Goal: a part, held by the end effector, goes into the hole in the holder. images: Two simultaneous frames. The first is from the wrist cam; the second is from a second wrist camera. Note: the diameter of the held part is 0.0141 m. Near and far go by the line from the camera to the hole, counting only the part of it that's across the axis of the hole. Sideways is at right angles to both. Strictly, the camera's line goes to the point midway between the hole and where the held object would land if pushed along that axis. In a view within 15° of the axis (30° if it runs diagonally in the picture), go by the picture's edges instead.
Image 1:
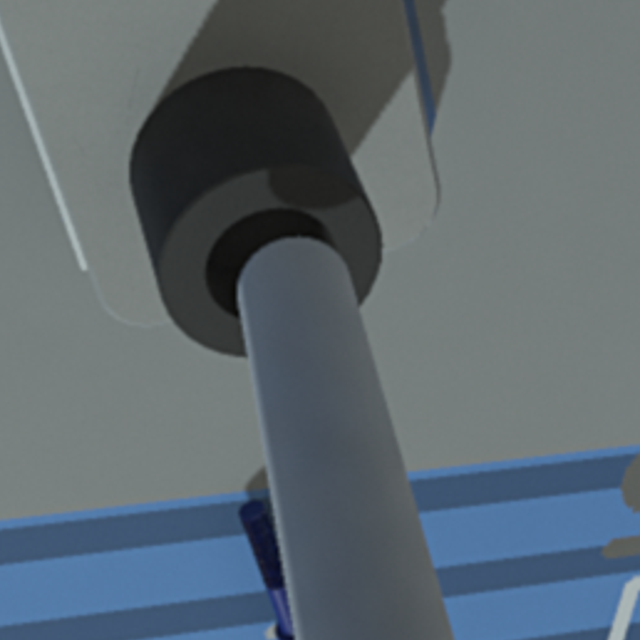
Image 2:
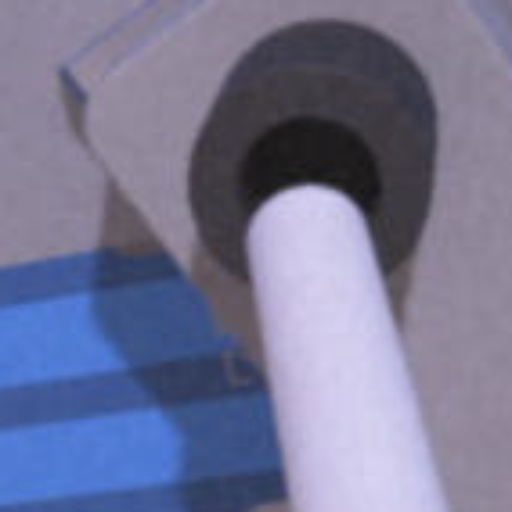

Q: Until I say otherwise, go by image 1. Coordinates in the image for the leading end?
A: x=294, y=290
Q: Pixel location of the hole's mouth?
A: x=271, y=266
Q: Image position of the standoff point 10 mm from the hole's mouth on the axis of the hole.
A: x=286, y=309
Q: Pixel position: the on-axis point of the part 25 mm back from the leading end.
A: x=314, y=380
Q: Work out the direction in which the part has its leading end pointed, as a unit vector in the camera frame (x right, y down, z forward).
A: [0.00, -0.53, 0.85]
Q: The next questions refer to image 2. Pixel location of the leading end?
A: x=307, y=242
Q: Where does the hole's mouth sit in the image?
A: x=308, y=187
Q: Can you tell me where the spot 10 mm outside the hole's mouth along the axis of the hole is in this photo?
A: x=301, y=211
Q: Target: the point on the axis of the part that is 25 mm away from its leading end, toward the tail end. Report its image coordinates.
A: x=328, y=337
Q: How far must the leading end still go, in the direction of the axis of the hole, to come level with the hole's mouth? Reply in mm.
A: 11.0 mm
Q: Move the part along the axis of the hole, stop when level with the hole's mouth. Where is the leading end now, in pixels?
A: x=314, y=215
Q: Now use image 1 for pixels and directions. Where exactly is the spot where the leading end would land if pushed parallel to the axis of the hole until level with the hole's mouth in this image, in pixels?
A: x=276, y=242
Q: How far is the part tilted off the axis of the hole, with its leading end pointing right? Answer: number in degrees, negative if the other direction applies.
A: 3
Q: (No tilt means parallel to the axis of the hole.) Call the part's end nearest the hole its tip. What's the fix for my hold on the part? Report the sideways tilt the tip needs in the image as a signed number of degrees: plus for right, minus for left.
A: -3°
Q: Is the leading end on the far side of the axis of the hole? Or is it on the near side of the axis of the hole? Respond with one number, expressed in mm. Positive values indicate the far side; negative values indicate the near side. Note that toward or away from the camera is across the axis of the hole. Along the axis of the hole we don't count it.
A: -3.1
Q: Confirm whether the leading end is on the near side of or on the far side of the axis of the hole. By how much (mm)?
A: 3.1 mm to the near side
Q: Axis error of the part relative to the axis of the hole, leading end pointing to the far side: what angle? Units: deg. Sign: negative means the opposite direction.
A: 11
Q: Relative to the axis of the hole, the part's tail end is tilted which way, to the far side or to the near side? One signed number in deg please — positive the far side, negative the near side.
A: -11
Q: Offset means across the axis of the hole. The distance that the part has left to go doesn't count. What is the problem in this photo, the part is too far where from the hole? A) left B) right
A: B
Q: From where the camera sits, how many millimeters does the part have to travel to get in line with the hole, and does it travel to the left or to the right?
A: 1.7 mm, to the left
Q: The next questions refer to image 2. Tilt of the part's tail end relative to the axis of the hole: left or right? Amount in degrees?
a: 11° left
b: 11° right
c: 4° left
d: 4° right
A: b
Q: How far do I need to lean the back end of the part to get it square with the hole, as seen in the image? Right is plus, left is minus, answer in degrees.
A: -11°
